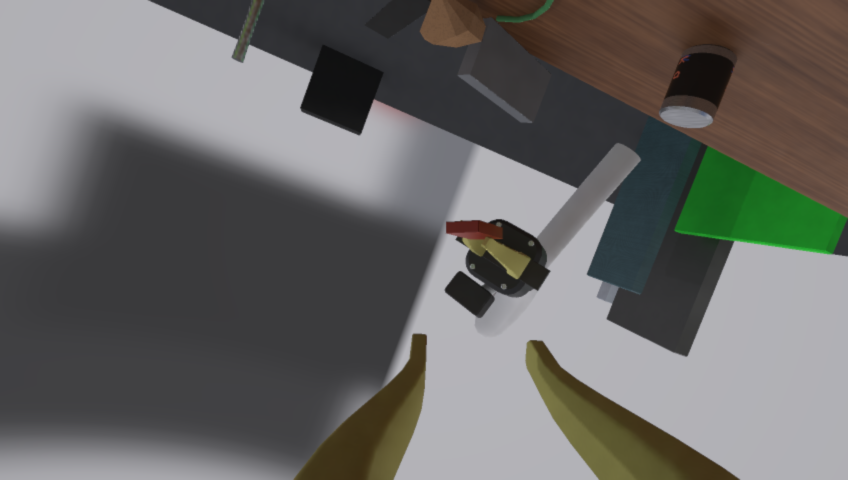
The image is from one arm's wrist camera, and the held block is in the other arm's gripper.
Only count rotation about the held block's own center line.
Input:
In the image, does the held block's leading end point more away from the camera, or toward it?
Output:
Toward
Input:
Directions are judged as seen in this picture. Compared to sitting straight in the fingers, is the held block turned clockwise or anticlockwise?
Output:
Anticlockwise
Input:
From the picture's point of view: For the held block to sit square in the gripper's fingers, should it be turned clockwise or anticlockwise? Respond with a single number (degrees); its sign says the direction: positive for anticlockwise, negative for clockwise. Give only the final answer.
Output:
-31
